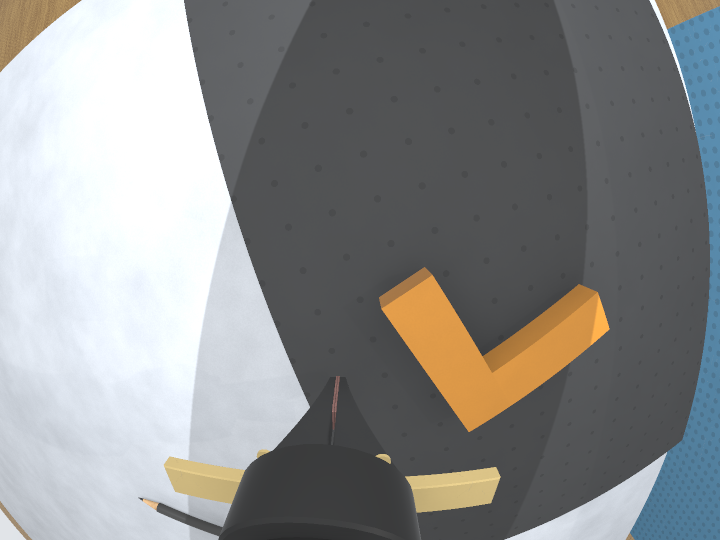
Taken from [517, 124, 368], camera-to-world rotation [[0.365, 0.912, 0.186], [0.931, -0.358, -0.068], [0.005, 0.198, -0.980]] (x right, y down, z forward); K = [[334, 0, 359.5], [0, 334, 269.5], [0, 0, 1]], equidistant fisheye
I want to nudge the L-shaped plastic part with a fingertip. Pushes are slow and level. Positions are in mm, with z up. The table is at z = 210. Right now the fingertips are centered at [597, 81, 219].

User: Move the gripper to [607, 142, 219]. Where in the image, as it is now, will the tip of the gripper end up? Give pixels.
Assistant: [455, 361]

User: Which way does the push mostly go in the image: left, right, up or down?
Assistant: right

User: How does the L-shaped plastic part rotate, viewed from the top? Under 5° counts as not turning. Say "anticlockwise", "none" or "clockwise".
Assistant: none
